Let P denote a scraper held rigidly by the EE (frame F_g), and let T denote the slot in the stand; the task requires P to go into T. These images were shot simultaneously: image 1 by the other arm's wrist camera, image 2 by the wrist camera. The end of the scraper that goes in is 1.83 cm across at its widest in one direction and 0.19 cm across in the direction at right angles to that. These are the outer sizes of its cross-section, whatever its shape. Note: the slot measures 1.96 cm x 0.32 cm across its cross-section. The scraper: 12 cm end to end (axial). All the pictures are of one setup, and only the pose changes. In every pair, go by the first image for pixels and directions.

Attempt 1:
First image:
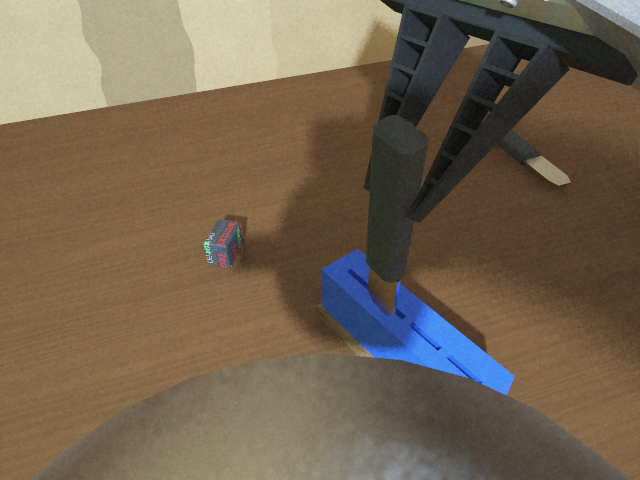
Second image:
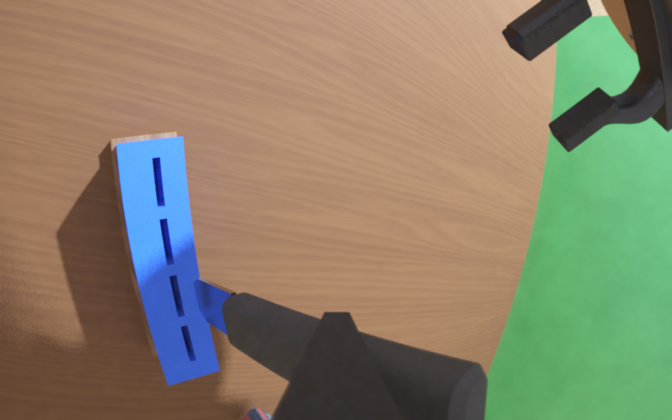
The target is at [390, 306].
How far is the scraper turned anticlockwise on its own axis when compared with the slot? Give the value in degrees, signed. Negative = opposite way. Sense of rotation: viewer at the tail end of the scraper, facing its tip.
-1
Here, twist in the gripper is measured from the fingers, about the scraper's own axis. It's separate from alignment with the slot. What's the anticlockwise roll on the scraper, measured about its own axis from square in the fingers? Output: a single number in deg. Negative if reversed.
-1
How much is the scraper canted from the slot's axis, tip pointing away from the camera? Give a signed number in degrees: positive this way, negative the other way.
+12

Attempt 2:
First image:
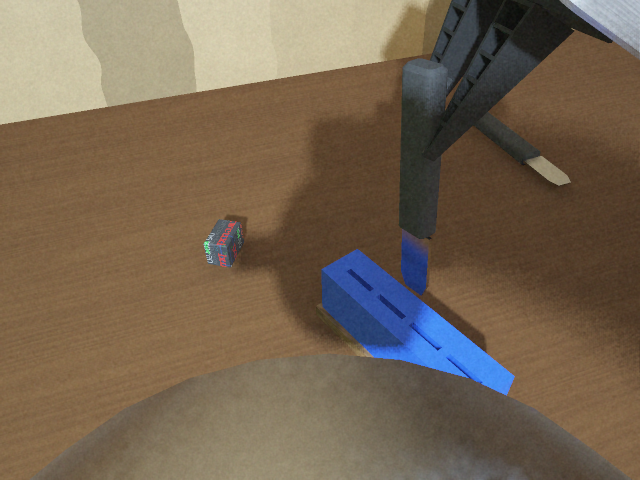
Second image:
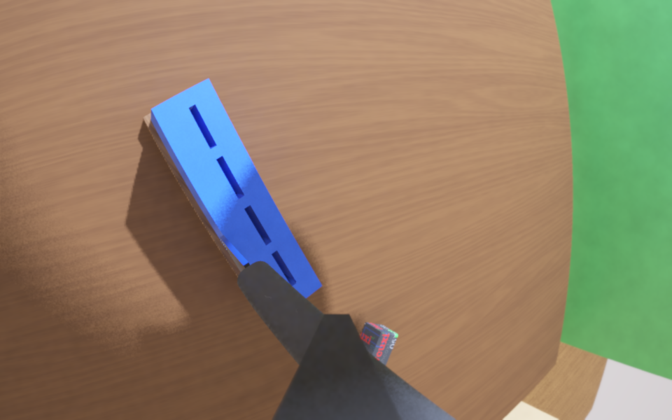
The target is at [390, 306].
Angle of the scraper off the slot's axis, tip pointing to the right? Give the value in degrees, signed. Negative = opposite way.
+4
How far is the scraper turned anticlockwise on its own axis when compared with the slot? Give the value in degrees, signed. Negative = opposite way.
-1
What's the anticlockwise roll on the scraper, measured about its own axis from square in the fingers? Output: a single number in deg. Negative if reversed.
+24
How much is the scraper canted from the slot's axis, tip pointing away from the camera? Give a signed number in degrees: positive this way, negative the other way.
-5

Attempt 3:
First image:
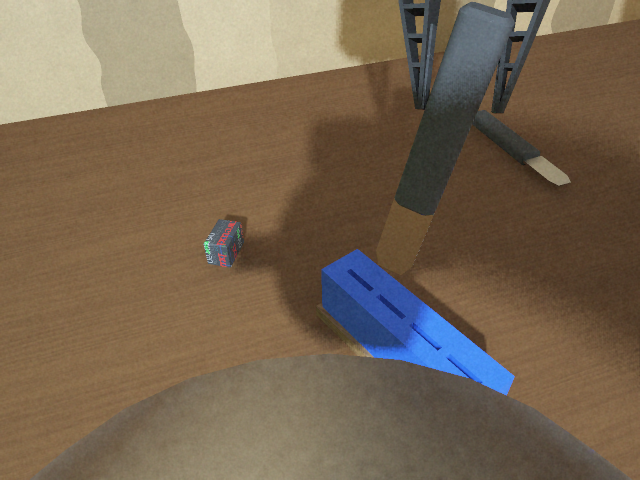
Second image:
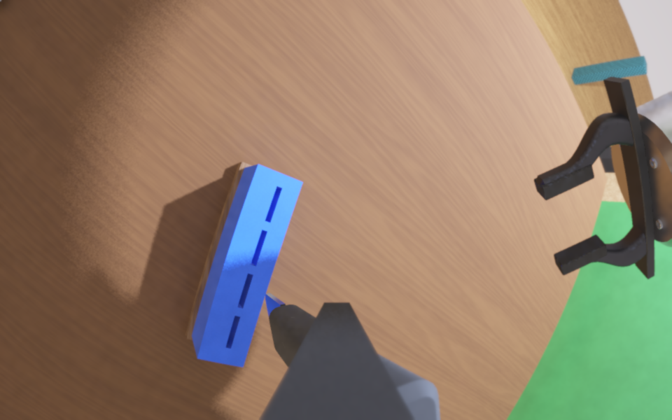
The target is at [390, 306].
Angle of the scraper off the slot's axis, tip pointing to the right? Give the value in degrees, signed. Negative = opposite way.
-11
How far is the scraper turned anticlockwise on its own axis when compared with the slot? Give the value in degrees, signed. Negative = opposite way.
+26
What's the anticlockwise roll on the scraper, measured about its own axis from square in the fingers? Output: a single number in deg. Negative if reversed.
+2
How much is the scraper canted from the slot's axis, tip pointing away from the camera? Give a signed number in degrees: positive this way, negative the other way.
-3

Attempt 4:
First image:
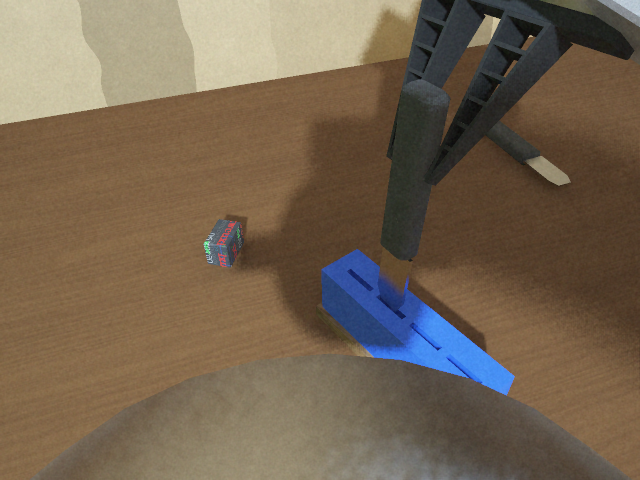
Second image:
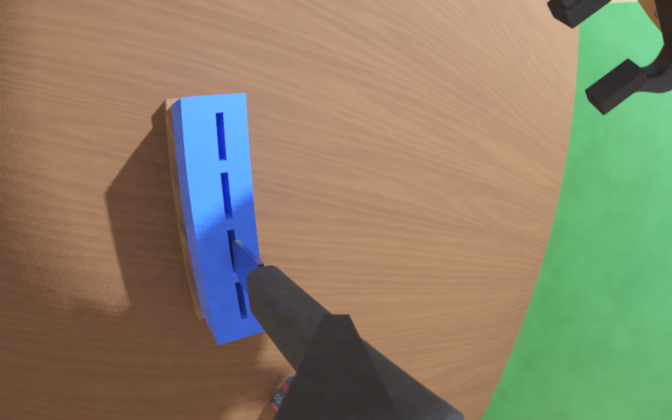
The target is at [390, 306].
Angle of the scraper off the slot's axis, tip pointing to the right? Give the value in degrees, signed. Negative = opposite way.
-3
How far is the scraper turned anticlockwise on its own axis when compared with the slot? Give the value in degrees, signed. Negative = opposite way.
-2
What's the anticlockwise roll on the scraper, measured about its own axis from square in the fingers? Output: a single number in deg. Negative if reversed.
0

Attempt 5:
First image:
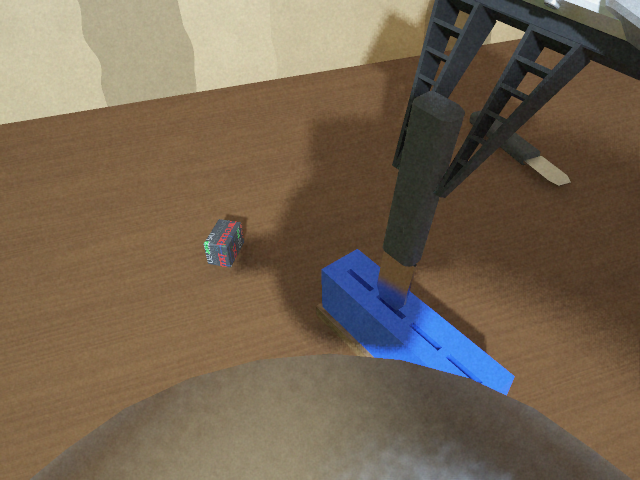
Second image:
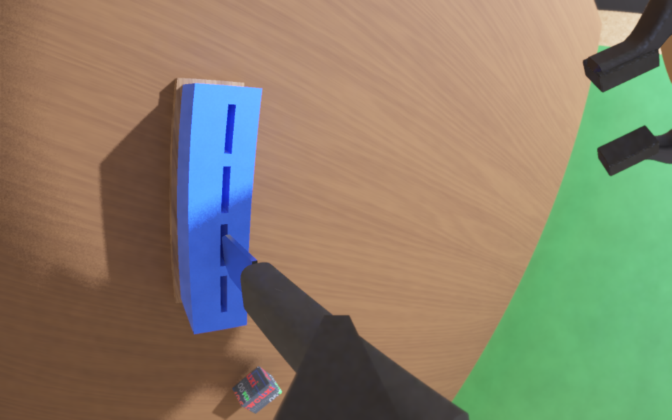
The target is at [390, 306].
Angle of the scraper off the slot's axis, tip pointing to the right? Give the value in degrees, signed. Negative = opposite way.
-5
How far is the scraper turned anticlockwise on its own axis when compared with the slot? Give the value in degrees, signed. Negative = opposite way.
+5
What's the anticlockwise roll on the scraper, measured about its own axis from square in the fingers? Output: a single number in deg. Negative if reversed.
0
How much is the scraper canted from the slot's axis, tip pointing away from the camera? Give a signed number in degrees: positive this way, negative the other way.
+4

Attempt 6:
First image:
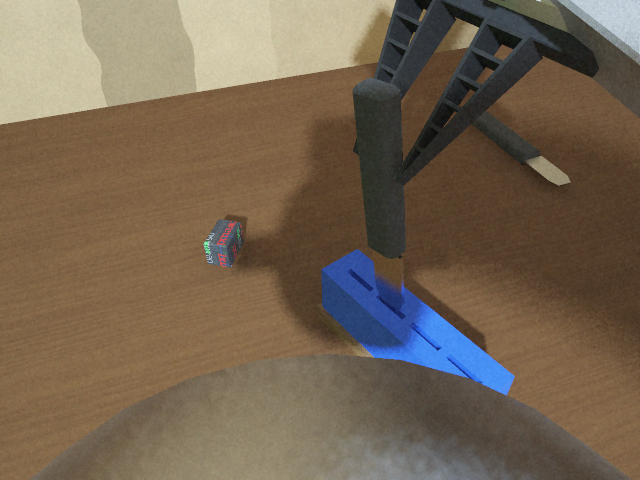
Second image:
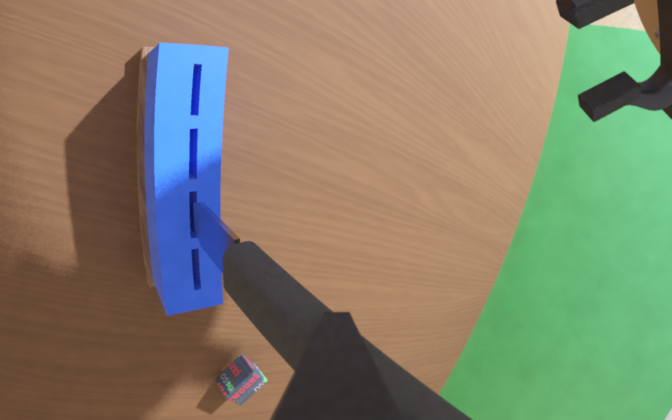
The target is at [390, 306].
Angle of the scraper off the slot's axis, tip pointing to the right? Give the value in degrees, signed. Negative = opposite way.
+7
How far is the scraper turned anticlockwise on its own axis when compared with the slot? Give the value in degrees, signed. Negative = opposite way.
+3
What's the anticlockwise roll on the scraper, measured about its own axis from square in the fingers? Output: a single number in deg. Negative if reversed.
+1
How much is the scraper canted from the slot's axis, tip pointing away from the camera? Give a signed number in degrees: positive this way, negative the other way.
0
